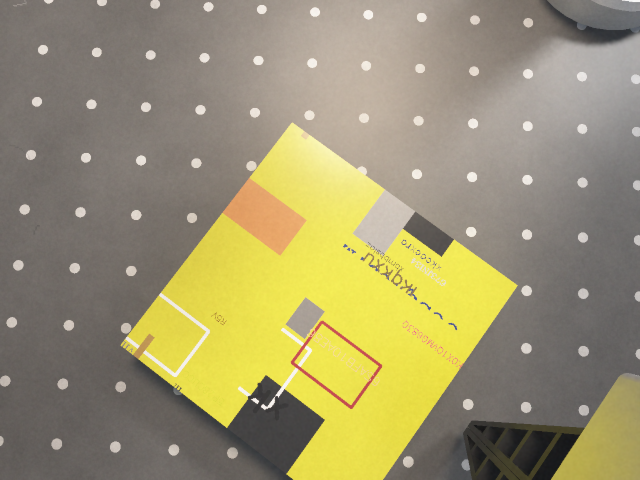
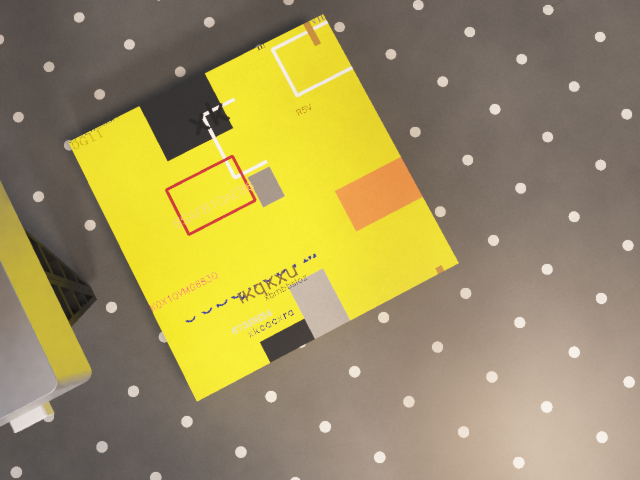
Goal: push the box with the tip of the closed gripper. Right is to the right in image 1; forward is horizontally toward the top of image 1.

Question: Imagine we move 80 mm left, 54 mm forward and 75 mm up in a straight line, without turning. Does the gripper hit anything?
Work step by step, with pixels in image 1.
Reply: Path of the gripper's tip: (473, 431) to (296, 328)
Height above the table: 9 mm to 85 mm
Nothing is in the way.
Answer: No.
